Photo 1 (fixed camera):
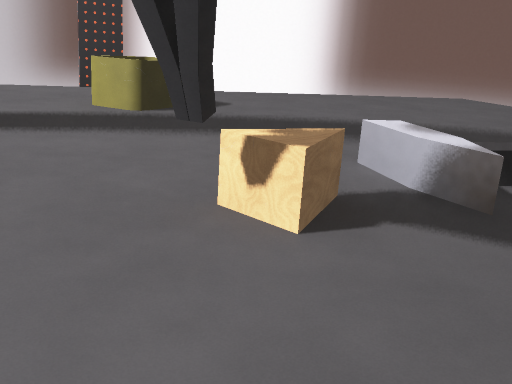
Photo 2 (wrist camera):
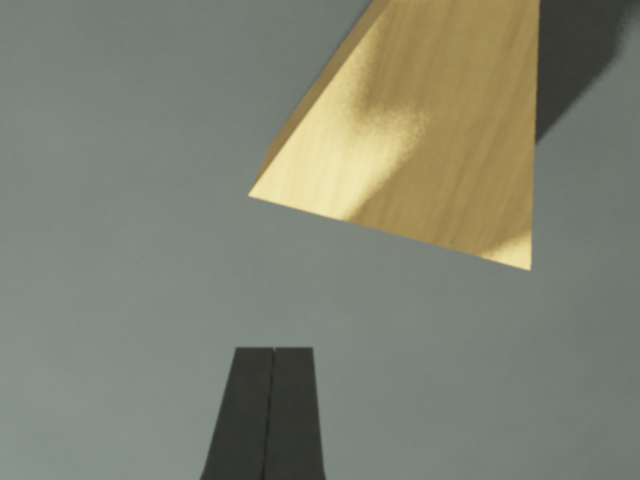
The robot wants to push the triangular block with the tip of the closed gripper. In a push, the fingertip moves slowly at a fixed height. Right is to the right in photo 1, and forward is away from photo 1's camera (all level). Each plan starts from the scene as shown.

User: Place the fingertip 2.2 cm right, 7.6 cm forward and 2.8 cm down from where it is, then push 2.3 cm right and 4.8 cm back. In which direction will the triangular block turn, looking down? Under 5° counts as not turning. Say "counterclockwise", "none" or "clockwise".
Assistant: clockwise

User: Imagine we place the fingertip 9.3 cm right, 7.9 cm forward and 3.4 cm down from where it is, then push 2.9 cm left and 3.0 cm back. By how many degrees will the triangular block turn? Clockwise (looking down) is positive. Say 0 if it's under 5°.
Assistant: 0

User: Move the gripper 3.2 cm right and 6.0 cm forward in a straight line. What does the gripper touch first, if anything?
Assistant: Nothing

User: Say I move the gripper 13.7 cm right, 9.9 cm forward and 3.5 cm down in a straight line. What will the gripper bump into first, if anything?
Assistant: The triangular block

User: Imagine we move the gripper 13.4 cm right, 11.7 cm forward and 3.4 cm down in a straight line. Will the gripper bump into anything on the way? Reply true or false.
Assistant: true
